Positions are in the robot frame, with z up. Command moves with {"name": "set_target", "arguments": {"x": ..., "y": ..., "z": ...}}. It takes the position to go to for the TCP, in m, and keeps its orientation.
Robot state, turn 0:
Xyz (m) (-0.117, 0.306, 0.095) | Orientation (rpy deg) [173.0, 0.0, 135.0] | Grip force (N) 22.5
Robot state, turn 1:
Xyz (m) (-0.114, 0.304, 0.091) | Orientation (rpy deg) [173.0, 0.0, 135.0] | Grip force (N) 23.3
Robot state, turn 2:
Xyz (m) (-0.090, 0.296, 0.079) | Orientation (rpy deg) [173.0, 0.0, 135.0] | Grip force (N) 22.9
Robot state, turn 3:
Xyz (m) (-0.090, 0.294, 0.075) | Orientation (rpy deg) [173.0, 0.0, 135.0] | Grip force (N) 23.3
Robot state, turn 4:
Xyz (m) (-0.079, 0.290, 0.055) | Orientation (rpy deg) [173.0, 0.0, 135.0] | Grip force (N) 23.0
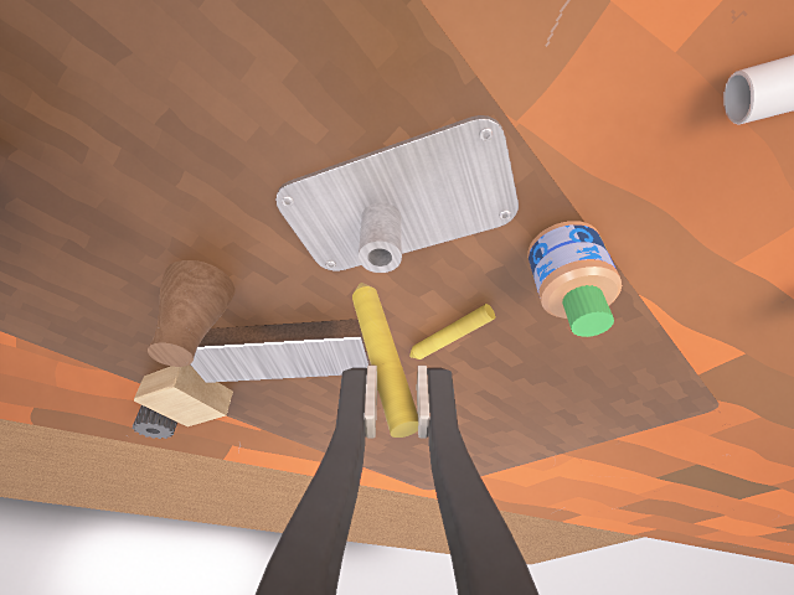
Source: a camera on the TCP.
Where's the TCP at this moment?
(-0.079, 0.290, 0.055)
